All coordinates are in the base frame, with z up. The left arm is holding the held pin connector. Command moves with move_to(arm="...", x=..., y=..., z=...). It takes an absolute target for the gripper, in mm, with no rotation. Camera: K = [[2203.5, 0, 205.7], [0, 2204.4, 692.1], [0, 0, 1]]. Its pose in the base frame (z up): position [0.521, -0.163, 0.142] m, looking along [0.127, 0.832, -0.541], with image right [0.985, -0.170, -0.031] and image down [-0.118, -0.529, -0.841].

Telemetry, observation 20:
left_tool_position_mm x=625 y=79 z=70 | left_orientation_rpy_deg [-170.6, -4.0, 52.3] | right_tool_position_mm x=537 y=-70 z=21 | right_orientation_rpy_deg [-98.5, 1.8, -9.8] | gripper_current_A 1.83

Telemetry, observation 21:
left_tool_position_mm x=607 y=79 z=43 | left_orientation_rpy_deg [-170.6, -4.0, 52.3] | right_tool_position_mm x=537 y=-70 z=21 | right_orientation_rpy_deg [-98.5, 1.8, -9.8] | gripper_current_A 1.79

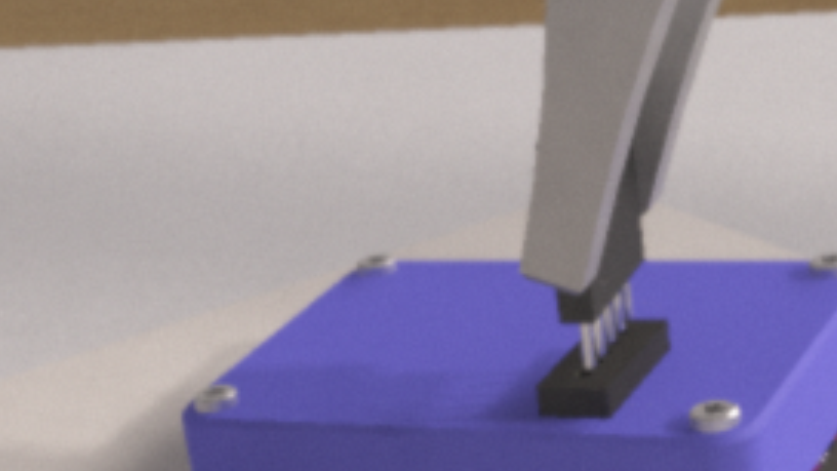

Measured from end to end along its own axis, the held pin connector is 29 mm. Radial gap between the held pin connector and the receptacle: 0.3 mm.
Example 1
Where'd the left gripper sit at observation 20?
x=625 y=79 z=70
